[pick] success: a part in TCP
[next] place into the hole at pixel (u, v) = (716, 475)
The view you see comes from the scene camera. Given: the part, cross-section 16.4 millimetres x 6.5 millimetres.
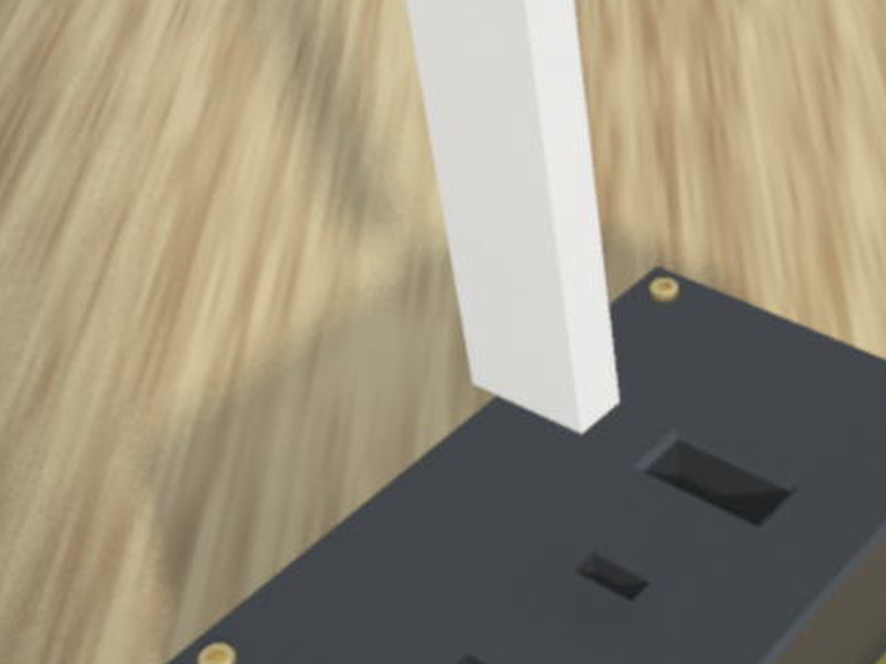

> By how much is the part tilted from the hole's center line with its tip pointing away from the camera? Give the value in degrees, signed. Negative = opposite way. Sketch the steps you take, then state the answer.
Tip at [545, 397]
30 mm back along its center line: [513, 171]
If it were straight, that would be at [524, 175]
The difference has a component of 5.0 px farther from the camera
At about 5.22 px/mm, that's 5.0 / 5.22 = 1.0 mm
Its tail end leans asin(1.0 / 30) = 2° that way, so its tip points closer to the camera
Final answer: -2

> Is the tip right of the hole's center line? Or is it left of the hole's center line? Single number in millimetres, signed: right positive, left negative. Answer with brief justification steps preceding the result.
Tip at [545, 397], hole at [716, 475]
Gap along the axis ≈ 20.4 mm
Pushed straight in, it lands at [557, 526]
Its miss has a component of 160.9 px left
Scale that way ≈ 8.15 px/mm
Offset = 160.9 / 8.15 = 19.7 mm
Final answer: -19.7

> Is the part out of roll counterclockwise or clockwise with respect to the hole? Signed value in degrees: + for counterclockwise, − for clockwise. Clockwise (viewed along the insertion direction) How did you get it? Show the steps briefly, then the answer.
Across its tip, its midline runs from [530, 409] to [560, 385]
Matched to the hole, that would run from [531, 409] to [559, 385]
So it's rolled about 1° clockwise
Final answer: -1

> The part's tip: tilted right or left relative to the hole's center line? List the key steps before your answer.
Tip at [545, 397]
30 mm back along its center line: [513, 171]
If it were straight, that would be at [524, 175]
The difference has a component of 12.0 px left
At about 9.68 px/mm, that's 12.0 / 9.68 = 1.2 mm
Its tail end leans asin(1.2 / 30) = 2° that way, so its tip points right
Final answer: right

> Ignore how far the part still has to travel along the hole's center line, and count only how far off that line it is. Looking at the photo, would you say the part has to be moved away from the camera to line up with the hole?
Yes

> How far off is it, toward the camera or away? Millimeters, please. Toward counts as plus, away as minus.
+7.4 mm
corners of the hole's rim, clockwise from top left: [643, 465], [677, 433], [790, 485], [756, 520]
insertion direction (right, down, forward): [0.03, 0.79, 0.61]
